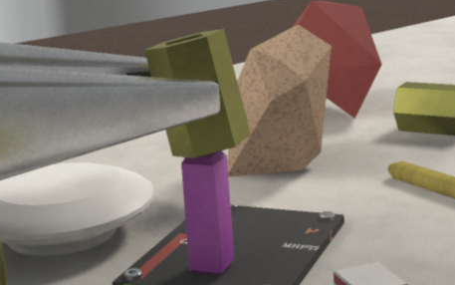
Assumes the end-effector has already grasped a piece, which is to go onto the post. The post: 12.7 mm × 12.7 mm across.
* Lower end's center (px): (211, 146)
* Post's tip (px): (203, 153)
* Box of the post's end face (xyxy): [183, 148, 223, 159]
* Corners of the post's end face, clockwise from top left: (183, 157), (196, 148), (223, 150), (211, 159)
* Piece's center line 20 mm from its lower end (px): (197, 90)
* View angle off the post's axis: 73.1°
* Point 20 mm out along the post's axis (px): (199, 98)
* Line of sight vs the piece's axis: 78.5°
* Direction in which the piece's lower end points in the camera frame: [0.25, 0.97, 0.07]
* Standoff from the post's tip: 3 mm
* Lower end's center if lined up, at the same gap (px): (203, 145)
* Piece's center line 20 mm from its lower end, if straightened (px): (207, 90)
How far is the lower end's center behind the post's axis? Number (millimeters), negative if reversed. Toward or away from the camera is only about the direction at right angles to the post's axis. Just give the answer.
-2
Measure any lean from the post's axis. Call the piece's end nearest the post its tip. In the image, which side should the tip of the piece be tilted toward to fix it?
Left
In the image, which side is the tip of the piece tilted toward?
Right
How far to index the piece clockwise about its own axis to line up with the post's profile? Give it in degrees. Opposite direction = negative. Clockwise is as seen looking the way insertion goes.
29.6
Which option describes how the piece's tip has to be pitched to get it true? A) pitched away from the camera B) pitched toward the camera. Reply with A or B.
A
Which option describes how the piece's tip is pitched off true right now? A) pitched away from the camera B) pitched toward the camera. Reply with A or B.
B
